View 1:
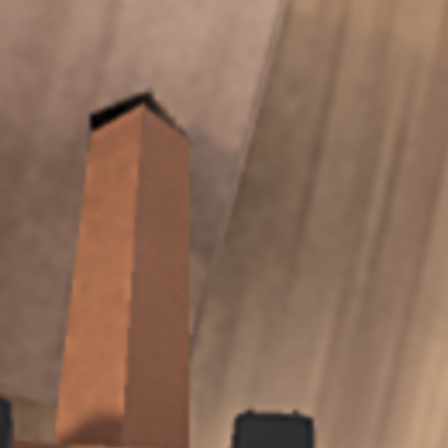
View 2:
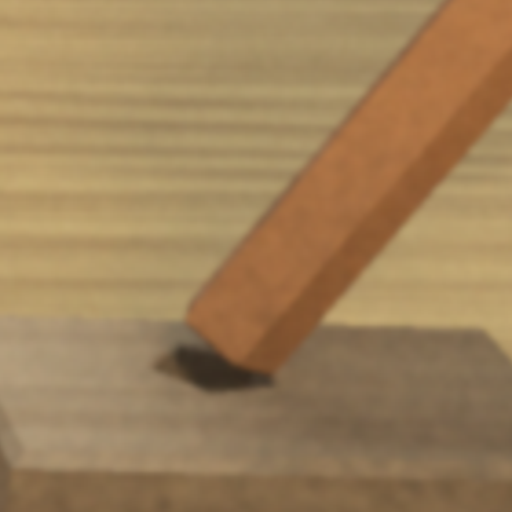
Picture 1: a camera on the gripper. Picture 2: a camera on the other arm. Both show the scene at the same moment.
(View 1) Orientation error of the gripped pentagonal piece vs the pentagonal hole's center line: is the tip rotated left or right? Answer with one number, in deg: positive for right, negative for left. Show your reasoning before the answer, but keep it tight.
Tip at (139, 148)
30 mm back along its center line: (128, 322)
If it were straight, that would be at (208, 169)
The difference has a component of 70.5 px left
At about 11.55 px/mm, that's 70.5 / 11.55 = 6.1 mm
Its rear end leans asin(6.1 / 30) = 12° that way, so its tip points right
=> +12
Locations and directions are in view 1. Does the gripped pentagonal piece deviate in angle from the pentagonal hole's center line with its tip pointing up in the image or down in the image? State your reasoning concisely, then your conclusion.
Tip at (139, 148)
30 mm back along its center line: (128, 322)
If it were straight, that would be at (208, 169)
The difference has a component of 157.1 px down in the image
At about 11.69 px/mm, that's 157.1 / 11.69 = 13.4 mm
Its rear end leans asin(13.4 / 30) = 27° that way, so its tip points up in the image
=> up
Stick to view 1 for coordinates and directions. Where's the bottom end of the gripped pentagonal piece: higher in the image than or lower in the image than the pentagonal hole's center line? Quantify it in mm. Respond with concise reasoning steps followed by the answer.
Tip at (139, 148), pentagonal hole at (135, 144)
Gap along the axis ≈ 2.5 mm
Pushed straight in, it lands at (134, 147)
Its miss has a component of 3.3 px down in the image
Scale that way ≈ 9.41 px/mm
Offset = 3.3 / 9.41 = 0.4 mm
=> 0.4 mm lower
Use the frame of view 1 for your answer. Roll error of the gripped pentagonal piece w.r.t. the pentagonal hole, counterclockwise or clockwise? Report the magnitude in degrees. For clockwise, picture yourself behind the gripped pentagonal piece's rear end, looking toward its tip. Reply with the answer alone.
14° counterclockwise
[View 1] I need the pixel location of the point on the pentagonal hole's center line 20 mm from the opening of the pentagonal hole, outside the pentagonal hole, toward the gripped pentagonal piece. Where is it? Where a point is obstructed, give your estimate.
(176, 155)
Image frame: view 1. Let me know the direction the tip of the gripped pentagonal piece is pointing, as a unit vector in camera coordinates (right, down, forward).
[0.01, -0.44, 0.90]
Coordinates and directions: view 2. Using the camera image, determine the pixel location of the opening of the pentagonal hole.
(214, 367)
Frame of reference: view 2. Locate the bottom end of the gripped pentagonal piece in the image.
(223, 342)
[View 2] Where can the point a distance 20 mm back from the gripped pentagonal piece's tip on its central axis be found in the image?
(374, 164)
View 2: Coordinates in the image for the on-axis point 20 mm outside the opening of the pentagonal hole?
(254, 154)
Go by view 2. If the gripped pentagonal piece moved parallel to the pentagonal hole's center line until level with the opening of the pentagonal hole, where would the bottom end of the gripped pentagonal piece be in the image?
(218, 368)
